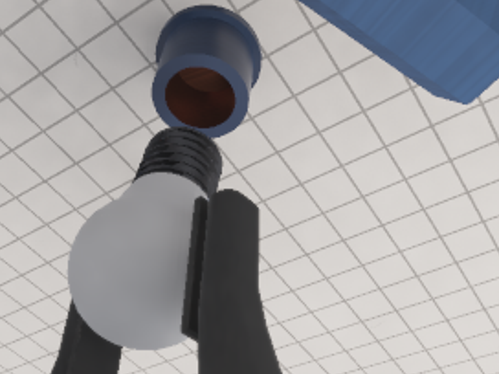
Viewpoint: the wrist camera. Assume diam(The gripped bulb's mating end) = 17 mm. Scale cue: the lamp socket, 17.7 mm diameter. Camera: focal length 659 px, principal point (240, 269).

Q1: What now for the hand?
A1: Swing the gripped bulb's tail end 3 degrees to the right and 3 degrees further from the camera, pivoting on its leading end. Shift the gripped bulb 4.4 mm further from the camera. Then slide it straight in.

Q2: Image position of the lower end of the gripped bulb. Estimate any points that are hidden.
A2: (184, 158)

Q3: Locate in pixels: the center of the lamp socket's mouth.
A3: (200, 98)

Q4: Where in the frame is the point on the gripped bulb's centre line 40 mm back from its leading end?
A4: (141, 293)

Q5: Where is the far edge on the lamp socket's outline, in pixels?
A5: (193, 127)

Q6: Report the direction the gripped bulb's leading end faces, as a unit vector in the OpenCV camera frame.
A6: [0.12, -0.69, 0.71]

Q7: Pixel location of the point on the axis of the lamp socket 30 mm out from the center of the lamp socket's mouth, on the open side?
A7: (183, 175)

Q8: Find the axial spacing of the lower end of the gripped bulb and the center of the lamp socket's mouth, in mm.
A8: 29.5 mm

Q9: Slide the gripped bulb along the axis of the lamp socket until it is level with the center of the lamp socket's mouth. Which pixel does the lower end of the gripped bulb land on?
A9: (201, 83)

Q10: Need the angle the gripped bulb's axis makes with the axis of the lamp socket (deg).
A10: 4 degrees
